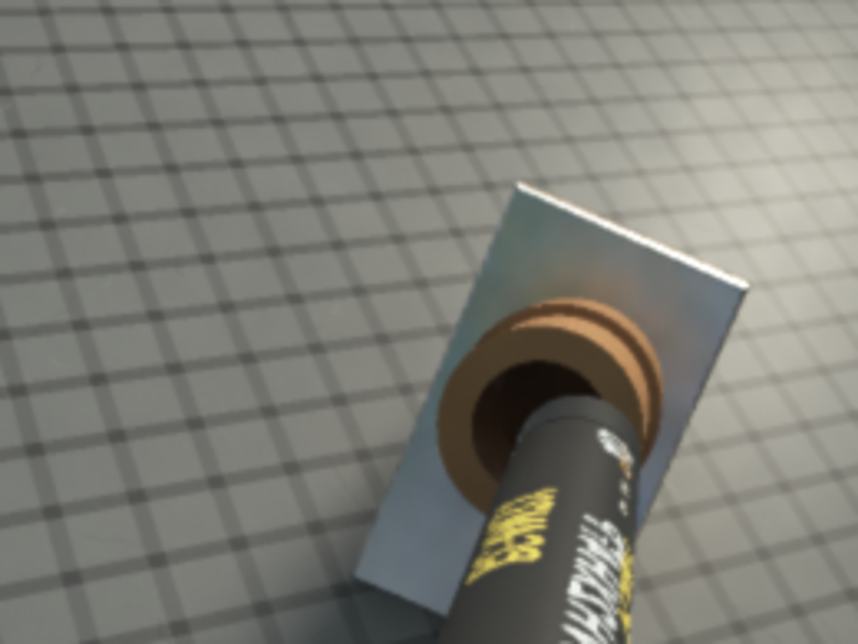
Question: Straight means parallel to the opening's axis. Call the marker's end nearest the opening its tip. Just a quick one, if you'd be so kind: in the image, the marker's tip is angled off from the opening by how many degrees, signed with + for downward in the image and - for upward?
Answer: -7°
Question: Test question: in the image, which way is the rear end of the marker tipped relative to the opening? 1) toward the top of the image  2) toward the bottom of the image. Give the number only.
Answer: 2
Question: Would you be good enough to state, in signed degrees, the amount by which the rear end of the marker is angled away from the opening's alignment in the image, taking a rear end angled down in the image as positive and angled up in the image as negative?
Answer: +7°
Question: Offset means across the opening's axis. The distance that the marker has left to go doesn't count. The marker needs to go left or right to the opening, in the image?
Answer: Left
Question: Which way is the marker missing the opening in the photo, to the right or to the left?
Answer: It's missing it to the right.
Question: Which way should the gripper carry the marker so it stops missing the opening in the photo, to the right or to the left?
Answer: It should carry it to the left.
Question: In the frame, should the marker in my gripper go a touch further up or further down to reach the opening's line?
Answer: up
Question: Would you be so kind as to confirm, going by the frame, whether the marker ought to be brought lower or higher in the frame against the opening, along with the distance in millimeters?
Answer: Higher, 3.1 mm
